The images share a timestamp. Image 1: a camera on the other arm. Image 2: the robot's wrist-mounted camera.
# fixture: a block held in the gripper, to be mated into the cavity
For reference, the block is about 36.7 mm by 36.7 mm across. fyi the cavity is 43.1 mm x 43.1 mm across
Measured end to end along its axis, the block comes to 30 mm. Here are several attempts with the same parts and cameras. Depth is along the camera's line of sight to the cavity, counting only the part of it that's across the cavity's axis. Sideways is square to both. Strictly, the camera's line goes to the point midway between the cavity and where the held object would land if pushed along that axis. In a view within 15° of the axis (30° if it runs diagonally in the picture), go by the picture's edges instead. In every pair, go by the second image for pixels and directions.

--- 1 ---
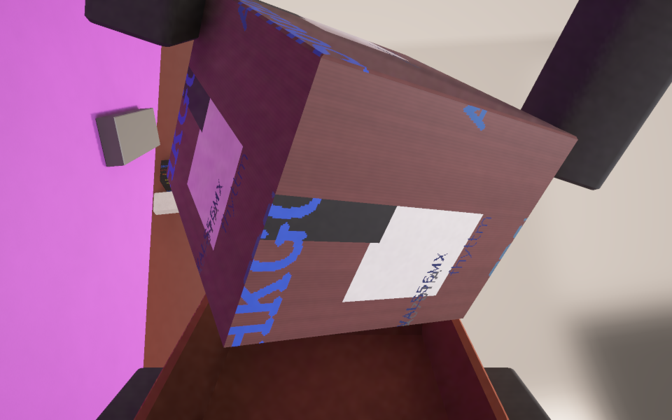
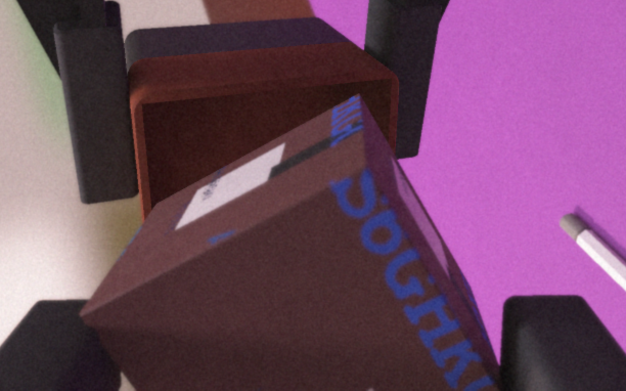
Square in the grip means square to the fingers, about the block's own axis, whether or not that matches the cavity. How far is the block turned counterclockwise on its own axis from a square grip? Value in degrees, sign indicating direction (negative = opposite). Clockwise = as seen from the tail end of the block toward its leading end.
29.4
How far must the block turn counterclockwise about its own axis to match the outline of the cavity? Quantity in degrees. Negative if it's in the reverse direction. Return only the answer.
-29.7
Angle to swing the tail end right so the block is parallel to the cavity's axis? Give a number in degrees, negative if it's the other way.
16.0
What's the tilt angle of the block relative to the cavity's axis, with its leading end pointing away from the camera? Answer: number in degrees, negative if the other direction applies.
14.6
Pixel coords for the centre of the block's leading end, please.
(314, 244)
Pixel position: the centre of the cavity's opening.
(276, 202)
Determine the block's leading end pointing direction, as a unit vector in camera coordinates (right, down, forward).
[0.04, -0.23, 0.97]

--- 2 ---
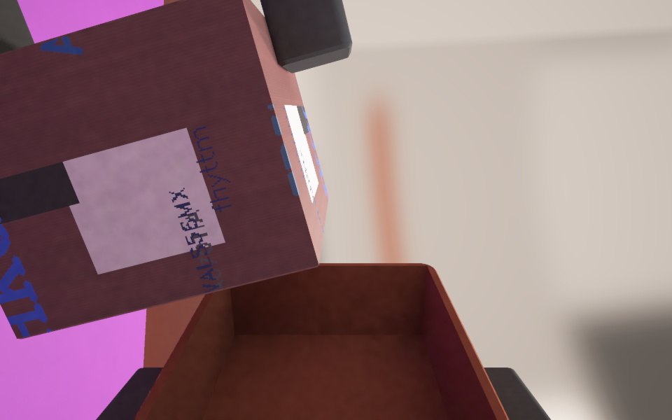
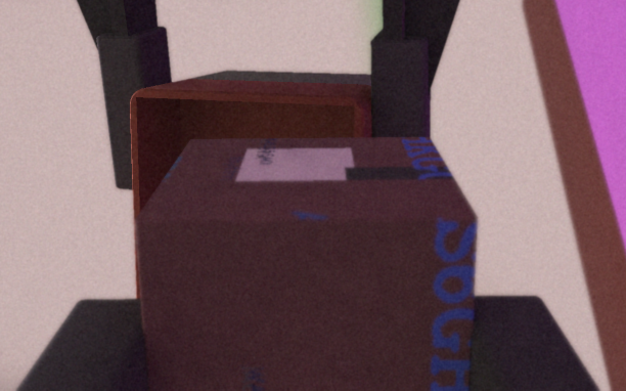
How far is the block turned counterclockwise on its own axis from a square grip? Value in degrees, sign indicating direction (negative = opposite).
0.0
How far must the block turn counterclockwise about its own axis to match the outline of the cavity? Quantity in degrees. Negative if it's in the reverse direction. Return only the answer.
0.0
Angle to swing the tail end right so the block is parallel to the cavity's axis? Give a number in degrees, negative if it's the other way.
-14.7
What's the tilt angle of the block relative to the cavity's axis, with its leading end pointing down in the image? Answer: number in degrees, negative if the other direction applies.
-5.5
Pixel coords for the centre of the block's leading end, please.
(311, 247)
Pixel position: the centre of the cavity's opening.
(241, 214)
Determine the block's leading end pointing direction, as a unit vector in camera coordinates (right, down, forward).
[0.00, -0.21, 0.98]
